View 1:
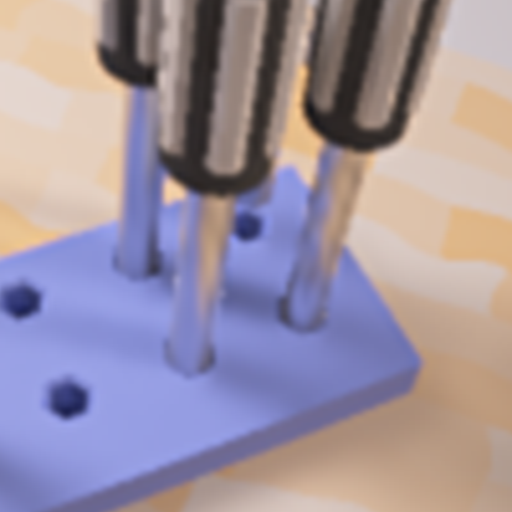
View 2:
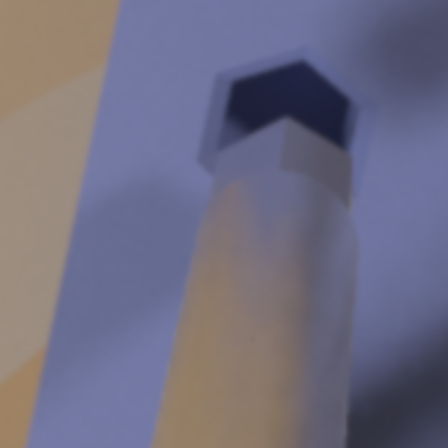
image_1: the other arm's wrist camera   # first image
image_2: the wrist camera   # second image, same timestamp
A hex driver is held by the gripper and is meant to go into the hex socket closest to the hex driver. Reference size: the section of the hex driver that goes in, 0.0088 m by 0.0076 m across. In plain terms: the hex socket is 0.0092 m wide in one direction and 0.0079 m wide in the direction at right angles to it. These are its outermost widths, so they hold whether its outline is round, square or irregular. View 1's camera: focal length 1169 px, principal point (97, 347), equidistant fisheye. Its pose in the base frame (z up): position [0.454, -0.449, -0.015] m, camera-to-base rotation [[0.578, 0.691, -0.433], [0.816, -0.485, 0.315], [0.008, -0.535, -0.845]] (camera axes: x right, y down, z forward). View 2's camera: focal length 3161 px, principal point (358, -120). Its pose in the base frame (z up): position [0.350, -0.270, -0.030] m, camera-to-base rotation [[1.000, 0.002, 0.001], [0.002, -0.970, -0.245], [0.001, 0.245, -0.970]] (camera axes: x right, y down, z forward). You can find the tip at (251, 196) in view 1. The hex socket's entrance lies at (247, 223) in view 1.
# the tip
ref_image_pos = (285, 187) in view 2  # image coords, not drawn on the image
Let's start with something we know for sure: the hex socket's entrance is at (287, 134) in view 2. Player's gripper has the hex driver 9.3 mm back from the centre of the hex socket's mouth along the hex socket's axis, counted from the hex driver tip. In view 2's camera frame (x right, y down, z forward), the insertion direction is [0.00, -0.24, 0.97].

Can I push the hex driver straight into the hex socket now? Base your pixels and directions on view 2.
No. Twist the hex driver 11.0 deg clockwise, as seen from its tail end. Then slide it straight in.
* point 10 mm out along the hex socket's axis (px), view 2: (284, 191)
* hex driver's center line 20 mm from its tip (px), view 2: (267, 315)
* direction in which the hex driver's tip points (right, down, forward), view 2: [0.02, -0.23, 0.97]
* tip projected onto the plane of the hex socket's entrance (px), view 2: (288, 135)
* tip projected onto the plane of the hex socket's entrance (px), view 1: (247, 223)
